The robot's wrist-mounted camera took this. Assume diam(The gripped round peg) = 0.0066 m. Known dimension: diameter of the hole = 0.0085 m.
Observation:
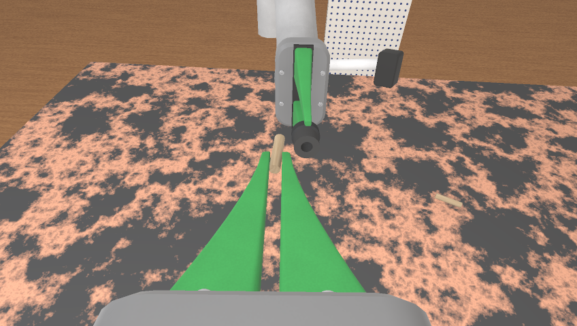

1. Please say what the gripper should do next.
Swing the gripped round peg's back end 5.3° to the right and 7.5° nearer to the camera, pivoting on its tip. Shift the gripped round peg 18 mm to the right and 22 mm further from the camera. Then guide it straight in.

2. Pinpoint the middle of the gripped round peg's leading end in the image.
(279, 138)

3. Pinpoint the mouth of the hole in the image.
(306, 147)

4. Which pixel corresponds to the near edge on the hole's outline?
(306, 142)

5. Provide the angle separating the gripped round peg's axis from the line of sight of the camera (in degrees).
37.1°

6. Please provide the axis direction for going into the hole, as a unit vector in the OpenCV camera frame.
[-0.01, -0.55, 0.84]

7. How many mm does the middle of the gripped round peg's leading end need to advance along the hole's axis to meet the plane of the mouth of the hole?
24 mm

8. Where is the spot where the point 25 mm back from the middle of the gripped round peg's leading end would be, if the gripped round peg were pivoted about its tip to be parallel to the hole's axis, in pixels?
(279, 159)

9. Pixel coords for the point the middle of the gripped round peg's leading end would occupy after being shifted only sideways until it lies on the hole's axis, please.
(308, 165)

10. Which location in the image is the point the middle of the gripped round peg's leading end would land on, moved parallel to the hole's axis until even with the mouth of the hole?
(280, 121)
